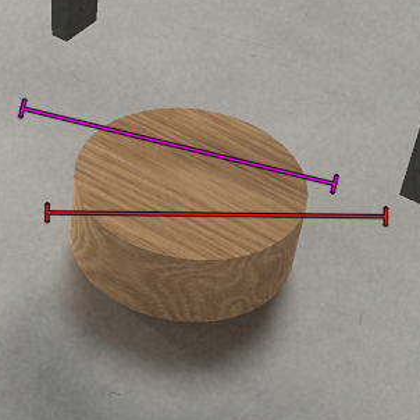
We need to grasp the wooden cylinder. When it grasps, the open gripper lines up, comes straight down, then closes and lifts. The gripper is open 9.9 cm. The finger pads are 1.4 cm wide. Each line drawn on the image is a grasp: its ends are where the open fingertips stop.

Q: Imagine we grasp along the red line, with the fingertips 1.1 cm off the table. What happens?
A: It's held firmly, and lifts cleanly.
